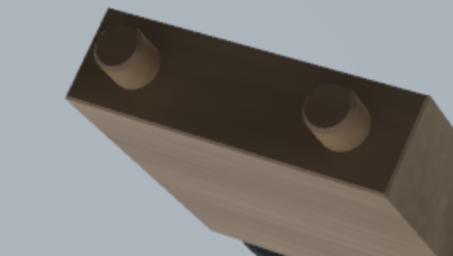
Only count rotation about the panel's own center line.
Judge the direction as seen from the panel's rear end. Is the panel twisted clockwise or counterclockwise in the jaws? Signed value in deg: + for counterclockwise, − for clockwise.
-17
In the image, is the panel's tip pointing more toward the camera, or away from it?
toward
